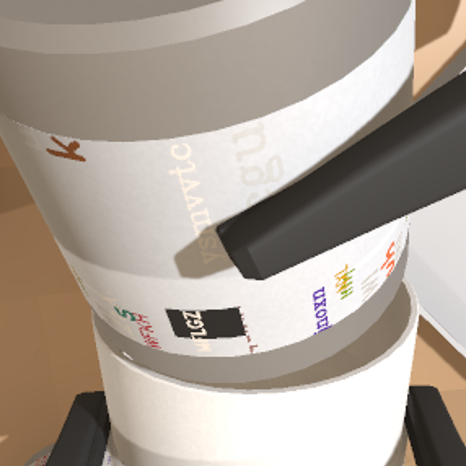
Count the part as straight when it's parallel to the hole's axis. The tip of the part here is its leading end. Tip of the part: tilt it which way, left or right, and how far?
8.3° to the left
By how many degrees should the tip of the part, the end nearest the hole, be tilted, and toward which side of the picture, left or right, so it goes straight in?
8.3° to the left
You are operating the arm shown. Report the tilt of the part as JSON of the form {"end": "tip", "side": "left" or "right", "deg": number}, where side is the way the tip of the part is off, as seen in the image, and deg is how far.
{"end": "tip", "side": "right", "deg": 8.3}
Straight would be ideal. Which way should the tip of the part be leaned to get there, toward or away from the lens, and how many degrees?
Toward the lens, 17.7°
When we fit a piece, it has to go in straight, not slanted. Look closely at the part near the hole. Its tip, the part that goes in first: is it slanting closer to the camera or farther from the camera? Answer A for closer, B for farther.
B
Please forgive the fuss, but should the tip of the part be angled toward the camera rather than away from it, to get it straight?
Yes
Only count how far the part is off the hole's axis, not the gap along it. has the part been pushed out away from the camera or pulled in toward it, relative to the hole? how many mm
pulled in toward the camera, 4.2 mm
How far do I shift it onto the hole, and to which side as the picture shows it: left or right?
1.7 mm to the right
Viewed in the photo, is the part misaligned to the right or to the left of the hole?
Left
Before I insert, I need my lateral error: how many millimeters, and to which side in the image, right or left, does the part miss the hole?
1.7 mm, left
